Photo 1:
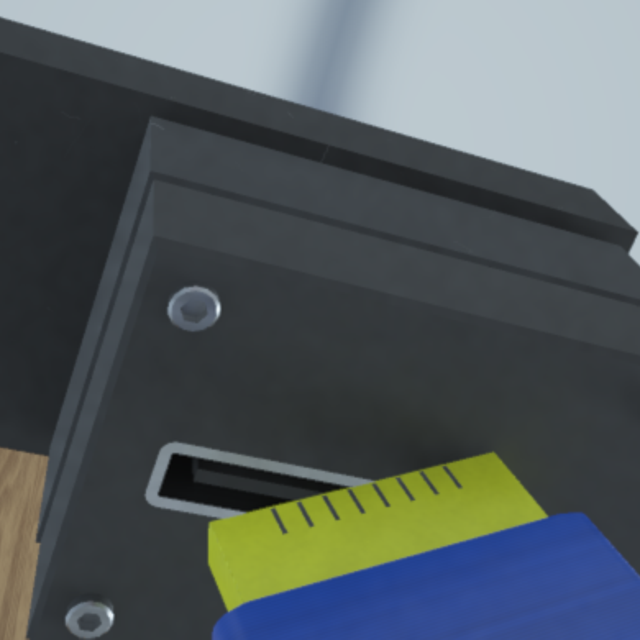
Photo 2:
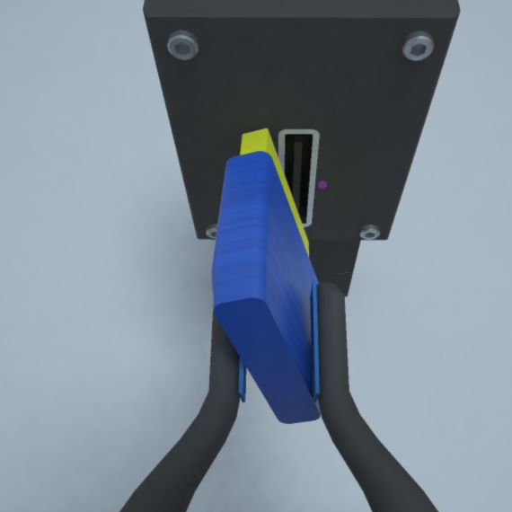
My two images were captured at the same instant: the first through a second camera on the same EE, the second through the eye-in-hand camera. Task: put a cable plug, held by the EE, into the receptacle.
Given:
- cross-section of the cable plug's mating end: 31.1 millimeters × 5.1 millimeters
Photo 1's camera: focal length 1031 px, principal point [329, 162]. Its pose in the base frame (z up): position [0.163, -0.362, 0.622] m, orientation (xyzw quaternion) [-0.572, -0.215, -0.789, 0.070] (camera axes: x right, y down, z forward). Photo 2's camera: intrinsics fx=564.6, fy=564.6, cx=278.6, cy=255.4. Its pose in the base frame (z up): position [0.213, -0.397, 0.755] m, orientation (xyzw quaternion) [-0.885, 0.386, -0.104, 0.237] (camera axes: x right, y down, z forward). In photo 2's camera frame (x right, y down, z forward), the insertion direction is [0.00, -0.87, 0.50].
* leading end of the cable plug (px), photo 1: [357, 503]
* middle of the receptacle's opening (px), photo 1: [310, 501]
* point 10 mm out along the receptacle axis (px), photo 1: [325, 569]
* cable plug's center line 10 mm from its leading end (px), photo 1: [402, 575]
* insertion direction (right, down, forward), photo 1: [-0.16, -0.35, 0.93]
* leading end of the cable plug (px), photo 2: [278, 192]
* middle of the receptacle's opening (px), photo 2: [296, 183]
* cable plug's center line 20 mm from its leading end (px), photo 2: [276, 261]
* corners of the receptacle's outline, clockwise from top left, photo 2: [284, 133], [313, 133], [306, 223], [283, 223]
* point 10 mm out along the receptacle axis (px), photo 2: [297, 222]
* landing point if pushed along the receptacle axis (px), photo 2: [278, 175]
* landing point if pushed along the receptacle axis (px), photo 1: [349, 475]
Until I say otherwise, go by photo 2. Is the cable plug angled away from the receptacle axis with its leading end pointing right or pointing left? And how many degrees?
0°
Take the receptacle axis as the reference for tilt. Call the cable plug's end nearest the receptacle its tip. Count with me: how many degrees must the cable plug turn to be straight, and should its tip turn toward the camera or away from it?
15 degrees, toward the camera.
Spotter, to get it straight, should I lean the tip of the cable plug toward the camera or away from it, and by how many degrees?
Toward the camera, 15°
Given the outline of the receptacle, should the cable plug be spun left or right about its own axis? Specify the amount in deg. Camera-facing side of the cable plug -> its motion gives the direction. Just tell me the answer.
17° right
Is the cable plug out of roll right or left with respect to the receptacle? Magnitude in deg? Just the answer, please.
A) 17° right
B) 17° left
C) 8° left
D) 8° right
B
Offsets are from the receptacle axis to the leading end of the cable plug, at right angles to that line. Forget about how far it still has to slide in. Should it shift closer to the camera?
No
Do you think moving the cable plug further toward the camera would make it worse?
Yes
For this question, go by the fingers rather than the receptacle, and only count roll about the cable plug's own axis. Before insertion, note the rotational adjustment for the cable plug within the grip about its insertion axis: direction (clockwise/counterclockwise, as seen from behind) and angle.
Clockwise, 17°
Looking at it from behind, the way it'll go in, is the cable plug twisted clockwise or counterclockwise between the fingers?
counterclockwise
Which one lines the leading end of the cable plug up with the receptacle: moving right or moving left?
right
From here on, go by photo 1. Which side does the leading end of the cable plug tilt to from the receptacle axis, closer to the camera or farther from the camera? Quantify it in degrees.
7° closer
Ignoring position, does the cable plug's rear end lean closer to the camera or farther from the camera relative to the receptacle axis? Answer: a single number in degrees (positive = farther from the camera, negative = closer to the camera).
7
